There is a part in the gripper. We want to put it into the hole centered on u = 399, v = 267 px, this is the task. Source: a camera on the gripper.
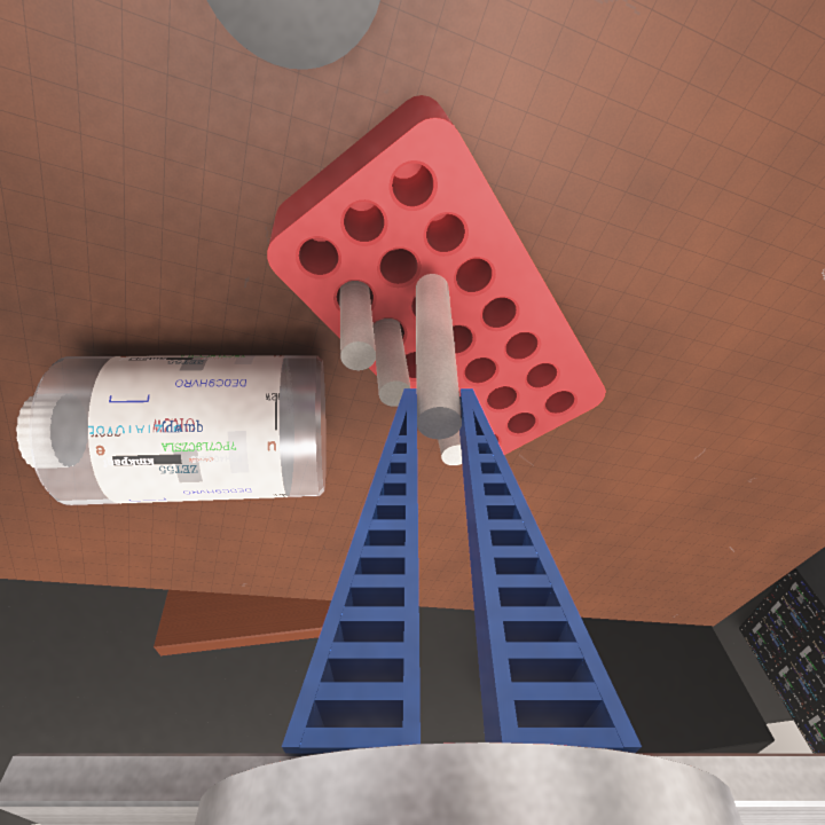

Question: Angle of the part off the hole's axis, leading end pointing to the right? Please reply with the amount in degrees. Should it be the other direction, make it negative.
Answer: 6

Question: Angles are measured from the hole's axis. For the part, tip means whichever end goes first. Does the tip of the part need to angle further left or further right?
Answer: Further left

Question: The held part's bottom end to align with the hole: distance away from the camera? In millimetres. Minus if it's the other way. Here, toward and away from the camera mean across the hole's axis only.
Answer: -2.9

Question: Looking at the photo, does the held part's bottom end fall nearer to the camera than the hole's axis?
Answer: no

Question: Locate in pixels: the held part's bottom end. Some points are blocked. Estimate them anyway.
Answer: [431, 287]

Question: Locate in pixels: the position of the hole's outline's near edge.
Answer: [394, 250]

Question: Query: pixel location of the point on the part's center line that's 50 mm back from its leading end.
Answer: [437, 381]

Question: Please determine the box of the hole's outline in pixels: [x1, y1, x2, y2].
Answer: [380, 249, 418, 285]

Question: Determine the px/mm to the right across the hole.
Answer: 2.8

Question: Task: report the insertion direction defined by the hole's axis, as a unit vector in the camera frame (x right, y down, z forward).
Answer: [-0.11, -0.66, 0.74]

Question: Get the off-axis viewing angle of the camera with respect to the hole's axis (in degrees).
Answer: 27°

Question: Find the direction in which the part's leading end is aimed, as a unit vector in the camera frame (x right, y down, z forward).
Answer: [0.00, -0.68, 0.73]

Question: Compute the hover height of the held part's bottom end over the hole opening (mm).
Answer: 14.2 mm

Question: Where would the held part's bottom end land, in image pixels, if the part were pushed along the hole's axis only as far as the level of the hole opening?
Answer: [426, 268]

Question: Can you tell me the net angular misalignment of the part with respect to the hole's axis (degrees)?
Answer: 6°

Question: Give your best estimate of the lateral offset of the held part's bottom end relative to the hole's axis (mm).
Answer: 10.0 mm
